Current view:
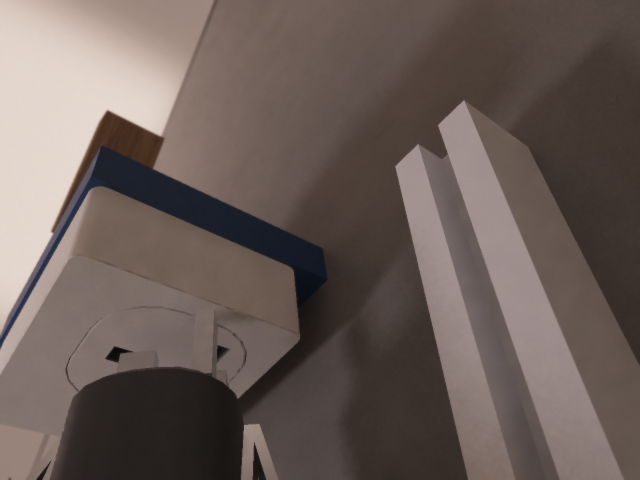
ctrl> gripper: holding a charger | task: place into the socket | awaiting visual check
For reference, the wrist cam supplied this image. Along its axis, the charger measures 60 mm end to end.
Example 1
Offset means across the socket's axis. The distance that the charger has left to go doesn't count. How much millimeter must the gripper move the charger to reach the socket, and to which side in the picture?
3 mm to the left
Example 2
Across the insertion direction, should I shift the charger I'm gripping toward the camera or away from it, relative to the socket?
I should shift it away from the camera.
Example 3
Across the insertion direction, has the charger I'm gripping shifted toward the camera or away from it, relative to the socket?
It has shifted toward the camera.
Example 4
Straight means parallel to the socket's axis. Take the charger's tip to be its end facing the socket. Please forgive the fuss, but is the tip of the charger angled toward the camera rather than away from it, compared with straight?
No
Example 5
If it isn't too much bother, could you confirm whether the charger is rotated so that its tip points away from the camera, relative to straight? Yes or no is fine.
Yes
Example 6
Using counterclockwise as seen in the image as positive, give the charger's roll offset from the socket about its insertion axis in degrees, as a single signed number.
36.7
